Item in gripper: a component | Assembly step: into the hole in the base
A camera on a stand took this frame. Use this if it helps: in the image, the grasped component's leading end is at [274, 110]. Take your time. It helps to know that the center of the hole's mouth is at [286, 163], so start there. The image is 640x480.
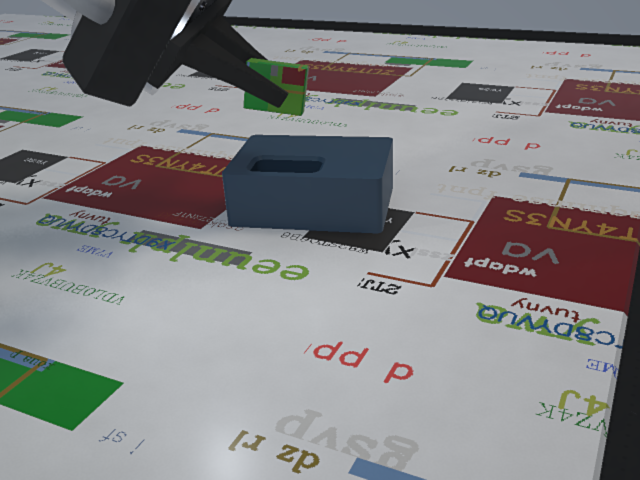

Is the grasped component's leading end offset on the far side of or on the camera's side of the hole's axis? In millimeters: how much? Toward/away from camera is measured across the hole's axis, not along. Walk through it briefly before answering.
Leading end at [274, 110], hole at [286, 163]
Gap along the axis ≈ 30.7 mm
Pushed straight in, it lands at [278, 162]
Its miss has a component of 1.4 px away from the camera
Scale that way ≈ 0.67 px/mm
Offset = 1.4 / 0.67 = 2.1 mm
=> 2.1 mm to the far side
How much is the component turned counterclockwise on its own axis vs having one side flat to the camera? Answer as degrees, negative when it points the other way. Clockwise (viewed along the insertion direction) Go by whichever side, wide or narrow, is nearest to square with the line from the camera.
-7
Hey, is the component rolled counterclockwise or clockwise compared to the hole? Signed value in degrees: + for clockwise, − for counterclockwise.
-6
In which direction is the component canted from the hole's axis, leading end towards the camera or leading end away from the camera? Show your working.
If it were straight, the component would be seen about 73° from end-on
It's seen about 79° from end-on
Its back end leans 79 - 73 = 6° away from the camera, so its leading end points towards the camera
=> Towards
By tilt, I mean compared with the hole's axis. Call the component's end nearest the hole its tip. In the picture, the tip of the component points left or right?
left
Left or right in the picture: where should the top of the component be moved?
Left
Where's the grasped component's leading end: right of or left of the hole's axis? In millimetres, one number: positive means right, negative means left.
-4.3
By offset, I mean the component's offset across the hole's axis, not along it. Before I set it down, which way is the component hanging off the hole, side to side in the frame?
Left
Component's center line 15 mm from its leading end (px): [276, 82]
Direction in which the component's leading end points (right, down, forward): [-0.11, 0.92, 0.36]
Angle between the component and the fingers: 63°
